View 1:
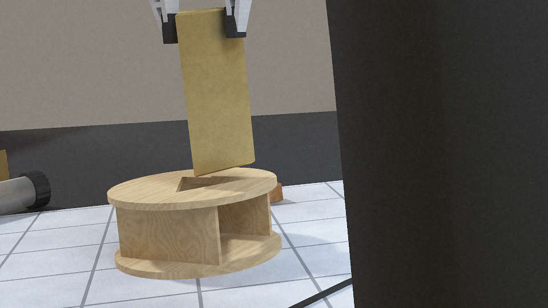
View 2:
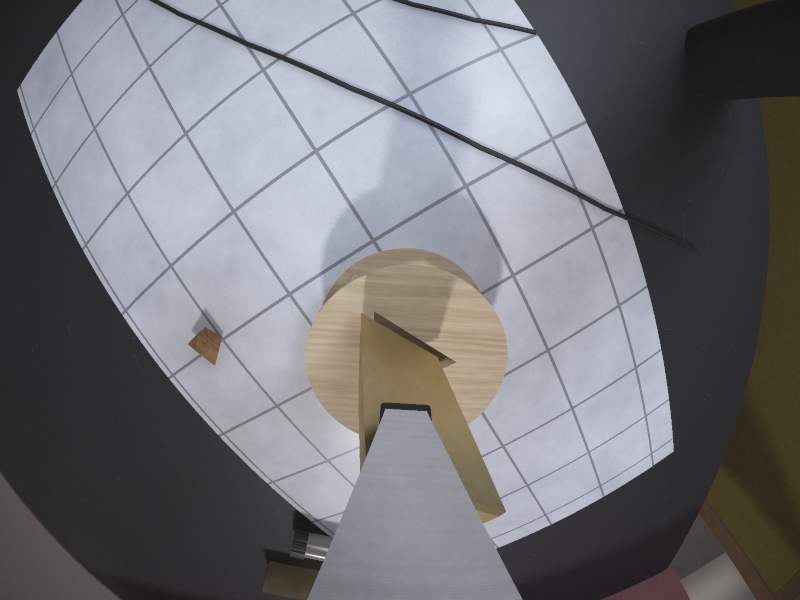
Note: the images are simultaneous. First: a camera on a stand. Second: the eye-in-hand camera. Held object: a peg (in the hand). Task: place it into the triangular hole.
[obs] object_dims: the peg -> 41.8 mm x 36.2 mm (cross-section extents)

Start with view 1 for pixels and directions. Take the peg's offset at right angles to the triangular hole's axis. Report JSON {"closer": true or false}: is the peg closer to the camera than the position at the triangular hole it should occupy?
{"closer": false}

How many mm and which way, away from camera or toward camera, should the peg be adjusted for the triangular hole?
2.8 mm toward the camera.

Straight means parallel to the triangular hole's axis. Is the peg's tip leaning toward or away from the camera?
It's leaning away from the camera.

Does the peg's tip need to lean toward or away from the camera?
It needs to lean toward the camera.

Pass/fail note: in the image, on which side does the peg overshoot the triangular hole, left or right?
Right
